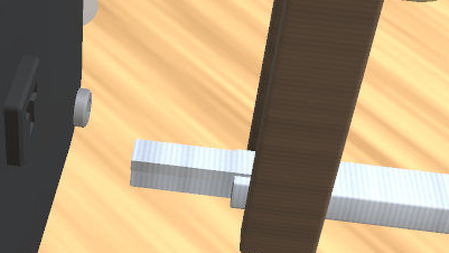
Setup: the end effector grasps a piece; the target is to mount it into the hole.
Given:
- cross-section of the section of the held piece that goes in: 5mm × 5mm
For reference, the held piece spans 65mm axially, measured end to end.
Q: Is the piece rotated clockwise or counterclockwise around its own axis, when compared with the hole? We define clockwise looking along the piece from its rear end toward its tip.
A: Clockwise
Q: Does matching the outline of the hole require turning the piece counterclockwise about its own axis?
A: Yes
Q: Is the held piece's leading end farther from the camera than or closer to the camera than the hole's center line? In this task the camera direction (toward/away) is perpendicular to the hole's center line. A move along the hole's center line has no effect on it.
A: Farther
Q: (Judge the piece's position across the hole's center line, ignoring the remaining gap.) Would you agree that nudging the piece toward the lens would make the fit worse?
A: No
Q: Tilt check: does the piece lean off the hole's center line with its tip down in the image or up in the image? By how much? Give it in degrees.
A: Down, 1.8 degrees
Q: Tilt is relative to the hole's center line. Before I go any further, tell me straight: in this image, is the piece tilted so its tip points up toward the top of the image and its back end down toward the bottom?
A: No
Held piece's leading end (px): (131,165)
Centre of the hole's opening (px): (32,112)
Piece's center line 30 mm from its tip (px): (371,194)
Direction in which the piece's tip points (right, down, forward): [-0.99, -0.12, 0.04]
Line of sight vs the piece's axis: 87.5 degrees
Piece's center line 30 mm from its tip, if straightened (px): (371,202)
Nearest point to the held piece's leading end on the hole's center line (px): (130,126)
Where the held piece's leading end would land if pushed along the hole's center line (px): (40,151)
